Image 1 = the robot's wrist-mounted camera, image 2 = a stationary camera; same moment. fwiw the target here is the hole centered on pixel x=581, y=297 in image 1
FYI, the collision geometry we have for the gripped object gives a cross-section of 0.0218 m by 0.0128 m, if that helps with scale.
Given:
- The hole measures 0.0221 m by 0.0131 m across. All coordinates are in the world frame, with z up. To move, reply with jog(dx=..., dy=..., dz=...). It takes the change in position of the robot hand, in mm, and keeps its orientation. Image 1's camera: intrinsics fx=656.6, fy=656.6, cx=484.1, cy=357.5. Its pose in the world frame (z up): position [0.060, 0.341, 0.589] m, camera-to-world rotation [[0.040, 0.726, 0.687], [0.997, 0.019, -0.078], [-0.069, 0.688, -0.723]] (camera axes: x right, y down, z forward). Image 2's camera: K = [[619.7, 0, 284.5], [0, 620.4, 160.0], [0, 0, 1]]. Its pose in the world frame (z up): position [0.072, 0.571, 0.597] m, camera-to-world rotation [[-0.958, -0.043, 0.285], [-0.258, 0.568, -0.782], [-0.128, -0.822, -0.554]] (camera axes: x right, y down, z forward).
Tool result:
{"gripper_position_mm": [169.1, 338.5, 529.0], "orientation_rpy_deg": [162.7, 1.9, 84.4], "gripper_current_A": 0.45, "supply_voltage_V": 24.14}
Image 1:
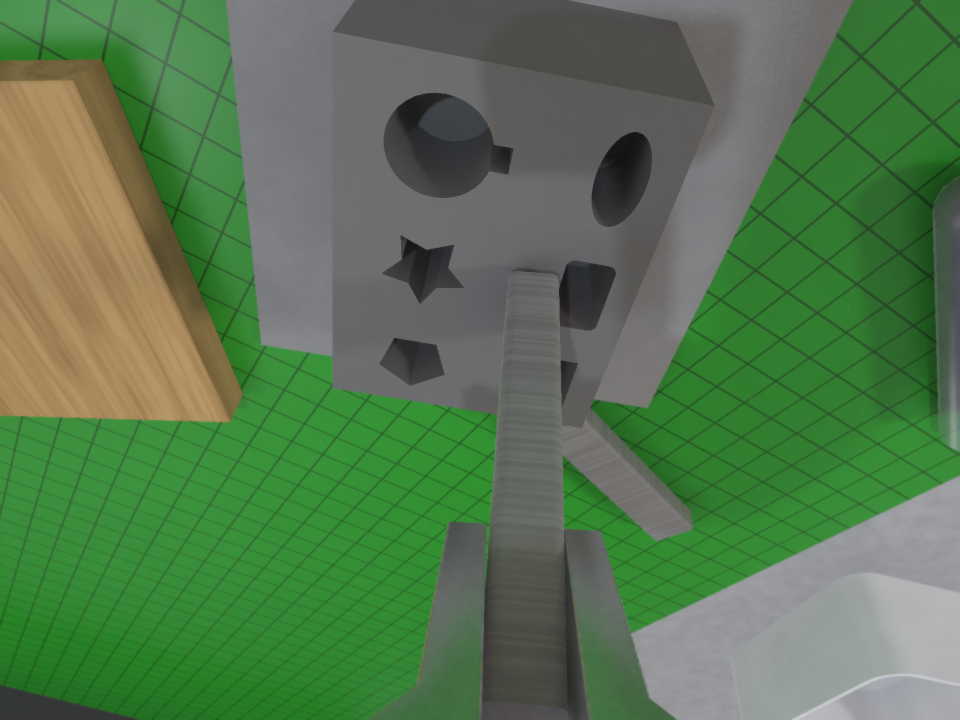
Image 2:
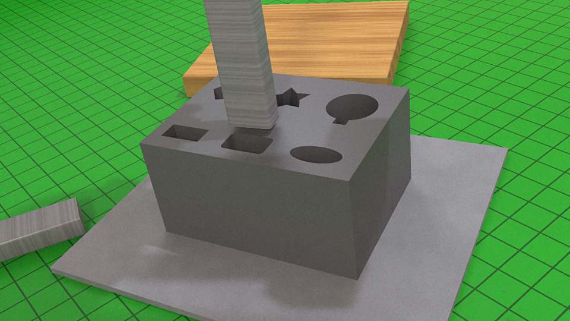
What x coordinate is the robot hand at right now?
169.1
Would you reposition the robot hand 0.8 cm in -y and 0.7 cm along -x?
jog(dx=-7.0, dy=-8.0, dz=0.0)
